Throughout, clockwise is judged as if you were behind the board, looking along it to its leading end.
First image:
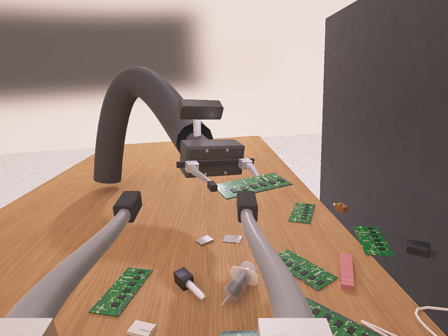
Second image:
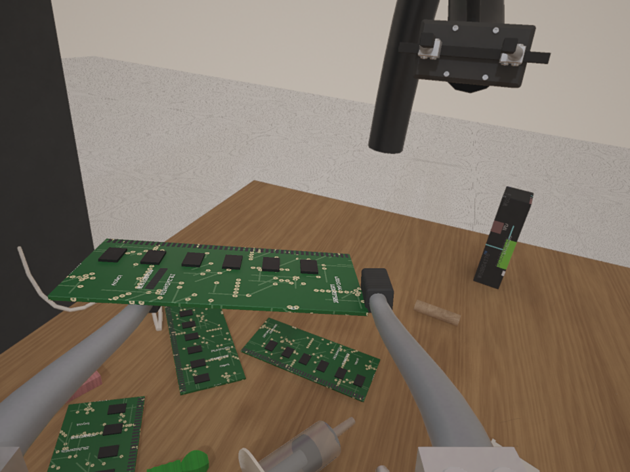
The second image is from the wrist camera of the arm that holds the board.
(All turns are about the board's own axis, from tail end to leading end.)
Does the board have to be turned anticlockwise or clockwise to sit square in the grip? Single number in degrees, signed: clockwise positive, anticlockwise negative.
-6
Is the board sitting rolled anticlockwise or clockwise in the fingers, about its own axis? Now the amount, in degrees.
6° clockwise
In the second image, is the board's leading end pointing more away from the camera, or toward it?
Away
